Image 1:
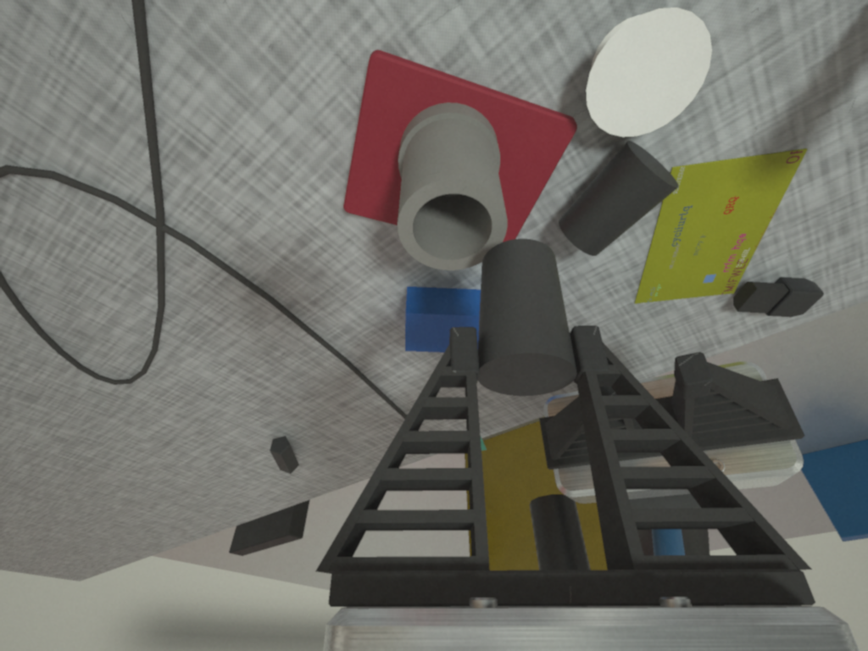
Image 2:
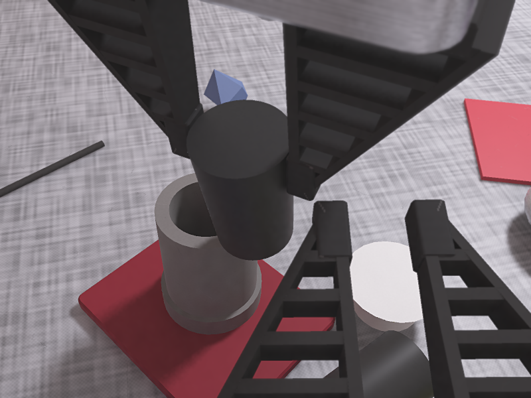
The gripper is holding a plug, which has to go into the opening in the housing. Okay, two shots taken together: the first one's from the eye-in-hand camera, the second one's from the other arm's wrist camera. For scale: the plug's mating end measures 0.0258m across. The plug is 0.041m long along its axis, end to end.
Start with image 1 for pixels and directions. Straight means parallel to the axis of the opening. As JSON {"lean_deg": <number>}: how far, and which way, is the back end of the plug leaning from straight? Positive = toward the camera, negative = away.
{"lean_deg": -8}
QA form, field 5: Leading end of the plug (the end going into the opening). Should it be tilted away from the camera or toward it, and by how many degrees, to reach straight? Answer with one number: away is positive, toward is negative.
8°
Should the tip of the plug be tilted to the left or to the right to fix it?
The tip should be tilted to the left.
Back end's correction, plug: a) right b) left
a
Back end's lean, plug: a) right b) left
b
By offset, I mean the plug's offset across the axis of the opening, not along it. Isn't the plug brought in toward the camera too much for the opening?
No
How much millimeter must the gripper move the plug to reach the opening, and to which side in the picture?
20.1 mm to the left
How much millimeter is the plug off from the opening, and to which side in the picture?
20.1 mm to the right
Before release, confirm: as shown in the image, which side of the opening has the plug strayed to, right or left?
Right
